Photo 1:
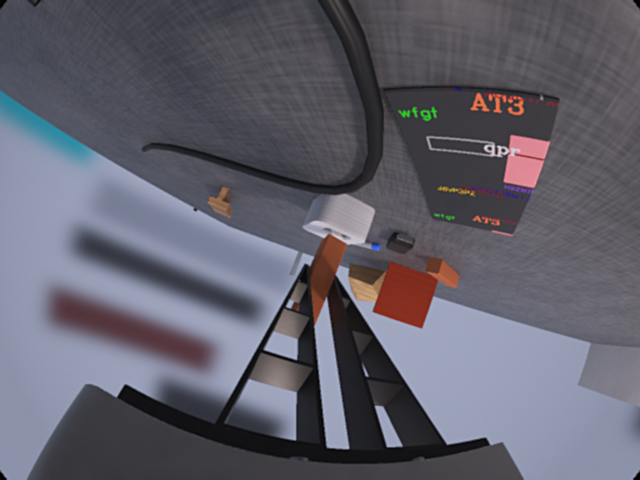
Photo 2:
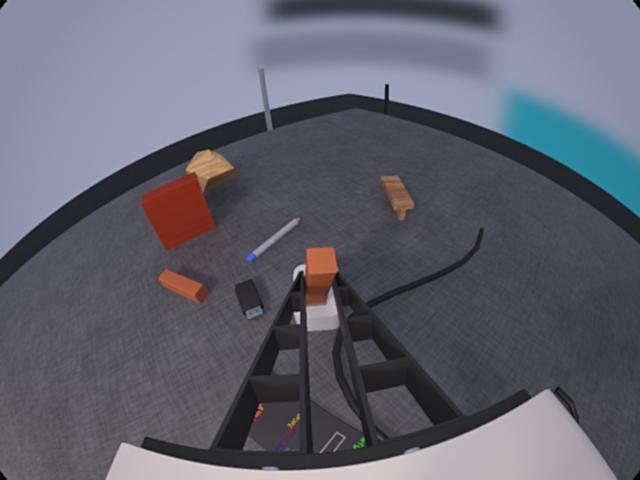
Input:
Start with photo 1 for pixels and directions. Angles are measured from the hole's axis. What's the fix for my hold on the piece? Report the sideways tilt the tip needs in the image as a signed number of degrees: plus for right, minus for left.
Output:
-2°

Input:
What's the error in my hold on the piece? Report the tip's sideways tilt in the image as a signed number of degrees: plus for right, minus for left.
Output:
2°

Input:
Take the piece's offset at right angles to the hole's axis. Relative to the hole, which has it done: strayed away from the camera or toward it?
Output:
toward

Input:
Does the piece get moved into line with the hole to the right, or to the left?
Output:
left

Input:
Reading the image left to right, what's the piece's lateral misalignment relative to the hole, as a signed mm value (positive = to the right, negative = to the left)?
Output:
+1 mm

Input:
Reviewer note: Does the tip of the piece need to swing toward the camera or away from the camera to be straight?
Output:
The tip needs to swing 19° toward the camera.

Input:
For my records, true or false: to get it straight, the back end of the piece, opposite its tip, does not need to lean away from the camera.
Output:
False

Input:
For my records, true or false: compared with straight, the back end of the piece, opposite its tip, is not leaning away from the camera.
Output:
True
